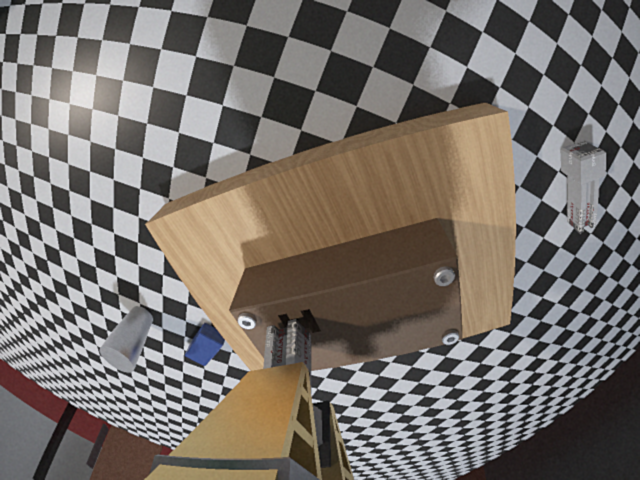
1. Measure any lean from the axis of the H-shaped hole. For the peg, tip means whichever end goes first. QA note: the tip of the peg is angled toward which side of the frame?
Left

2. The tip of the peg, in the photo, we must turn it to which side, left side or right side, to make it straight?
right

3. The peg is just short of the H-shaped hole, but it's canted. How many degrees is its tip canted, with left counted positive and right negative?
+5.2°

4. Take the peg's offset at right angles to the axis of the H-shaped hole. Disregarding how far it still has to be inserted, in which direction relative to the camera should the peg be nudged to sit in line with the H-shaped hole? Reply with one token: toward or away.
toward

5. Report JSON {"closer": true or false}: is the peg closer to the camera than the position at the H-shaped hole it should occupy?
{"closer": false}

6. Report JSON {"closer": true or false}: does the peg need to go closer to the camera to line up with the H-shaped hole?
{"closer": true}

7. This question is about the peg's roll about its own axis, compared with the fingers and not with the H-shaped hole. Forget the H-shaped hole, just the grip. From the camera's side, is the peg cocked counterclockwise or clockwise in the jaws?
counterclockwise

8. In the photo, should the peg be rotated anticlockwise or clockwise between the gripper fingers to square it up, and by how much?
It should be rotated 6.0° clockwise between the fingers.

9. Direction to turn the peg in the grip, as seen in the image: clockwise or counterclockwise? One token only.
clockwise

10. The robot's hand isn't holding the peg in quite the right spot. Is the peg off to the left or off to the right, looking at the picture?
It's off to the left.

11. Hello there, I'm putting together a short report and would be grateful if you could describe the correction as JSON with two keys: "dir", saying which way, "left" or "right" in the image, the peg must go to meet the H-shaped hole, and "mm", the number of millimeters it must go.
{"dir": "right", "mm": 3}

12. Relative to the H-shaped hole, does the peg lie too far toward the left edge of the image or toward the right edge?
It lies too far toward the left edge.

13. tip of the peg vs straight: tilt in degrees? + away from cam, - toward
-8.2°

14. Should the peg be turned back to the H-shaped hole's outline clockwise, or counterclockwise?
clockwise

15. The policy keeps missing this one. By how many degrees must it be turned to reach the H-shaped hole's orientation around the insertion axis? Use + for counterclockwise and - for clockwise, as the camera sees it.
-5.9°

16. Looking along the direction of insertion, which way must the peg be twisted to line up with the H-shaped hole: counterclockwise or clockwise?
clockwise
